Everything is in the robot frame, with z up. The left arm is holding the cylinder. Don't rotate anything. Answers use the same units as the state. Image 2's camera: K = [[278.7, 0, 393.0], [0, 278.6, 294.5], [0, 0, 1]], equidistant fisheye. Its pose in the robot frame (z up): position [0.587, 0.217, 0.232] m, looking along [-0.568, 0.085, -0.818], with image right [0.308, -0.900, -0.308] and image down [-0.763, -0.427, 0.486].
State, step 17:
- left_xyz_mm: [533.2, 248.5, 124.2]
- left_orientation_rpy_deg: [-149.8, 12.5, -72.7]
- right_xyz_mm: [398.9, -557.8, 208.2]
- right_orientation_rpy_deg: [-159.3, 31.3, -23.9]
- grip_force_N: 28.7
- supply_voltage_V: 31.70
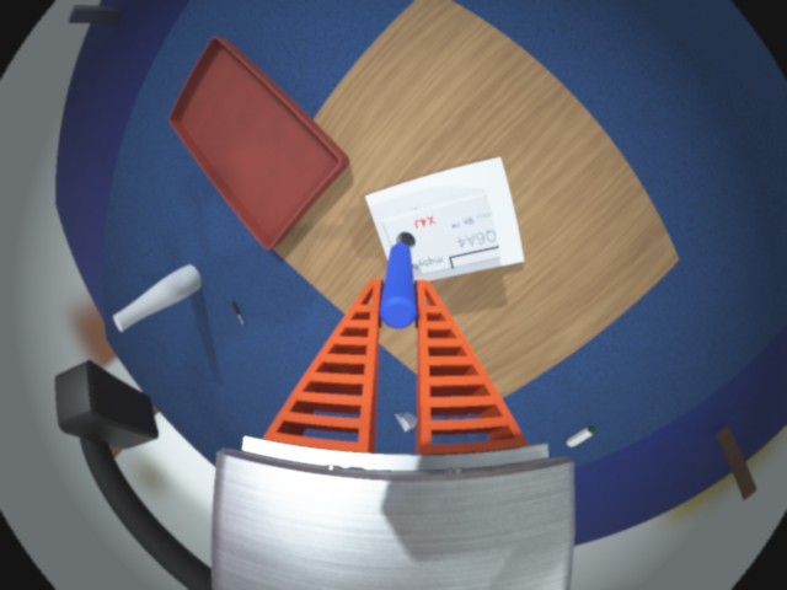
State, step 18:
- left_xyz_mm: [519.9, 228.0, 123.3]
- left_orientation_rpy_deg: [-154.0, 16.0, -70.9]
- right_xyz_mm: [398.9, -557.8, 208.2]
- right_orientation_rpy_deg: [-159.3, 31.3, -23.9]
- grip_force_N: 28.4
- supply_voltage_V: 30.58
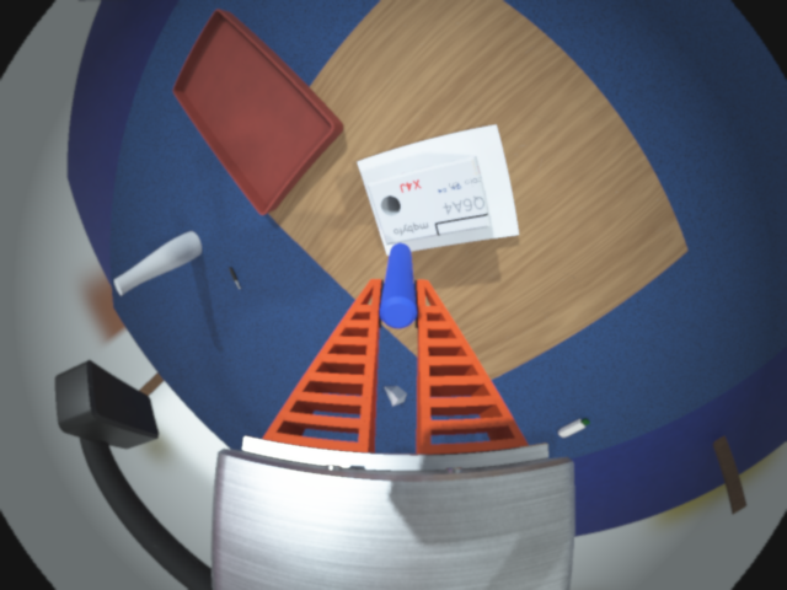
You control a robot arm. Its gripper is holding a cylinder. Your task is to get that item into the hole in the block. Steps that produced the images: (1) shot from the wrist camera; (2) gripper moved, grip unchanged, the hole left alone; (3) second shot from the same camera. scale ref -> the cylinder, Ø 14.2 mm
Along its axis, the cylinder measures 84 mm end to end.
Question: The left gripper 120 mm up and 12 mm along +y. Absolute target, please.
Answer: [519.9, 240.0, 243.3]

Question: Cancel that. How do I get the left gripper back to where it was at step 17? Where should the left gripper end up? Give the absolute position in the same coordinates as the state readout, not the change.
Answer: [533.2, 248.5, 124.2]
